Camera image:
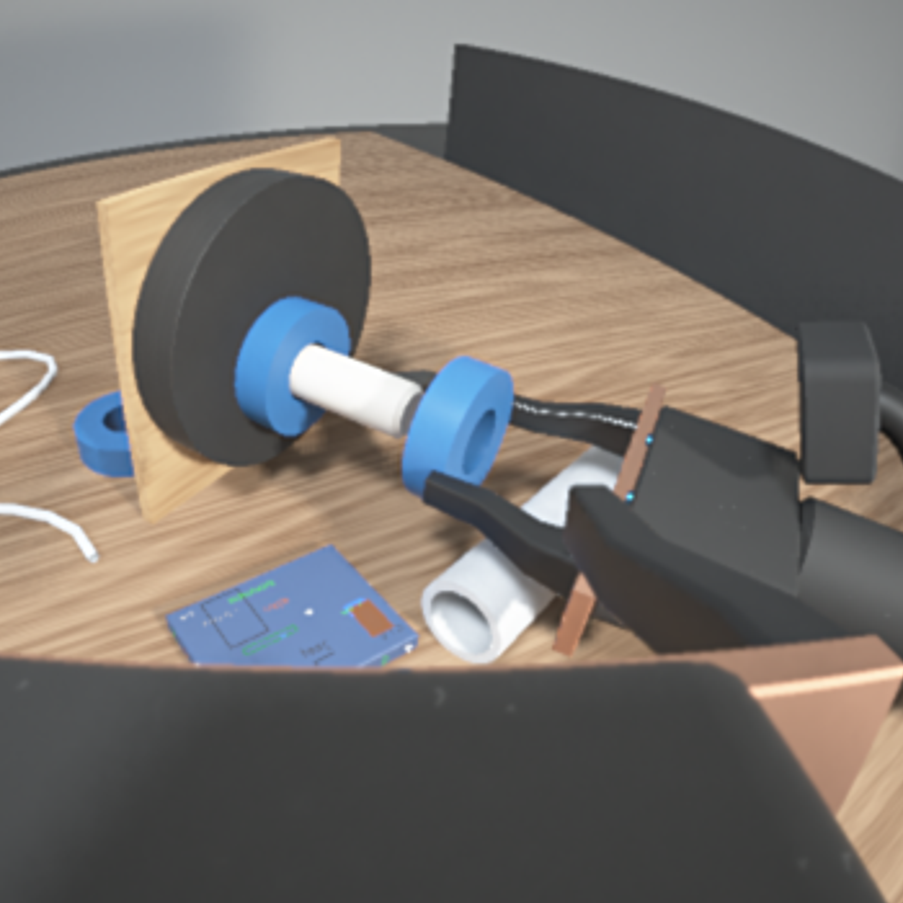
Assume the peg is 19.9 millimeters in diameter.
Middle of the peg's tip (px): (412, 413)
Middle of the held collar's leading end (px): (441, 425)
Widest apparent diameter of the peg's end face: 46 px
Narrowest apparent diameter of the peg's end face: 19 px
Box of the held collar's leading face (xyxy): [401, 355, 476, 493]
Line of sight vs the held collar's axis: 69°
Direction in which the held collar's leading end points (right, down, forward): [-0.82, -0.39, 0.41]

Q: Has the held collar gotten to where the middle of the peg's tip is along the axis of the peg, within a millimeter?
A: No
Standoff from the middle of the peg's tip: 11.6 mm
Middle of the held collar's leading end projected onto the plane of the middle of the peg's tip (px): (411, 413)
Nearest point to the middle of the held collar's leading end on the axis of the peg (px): (441, 426)
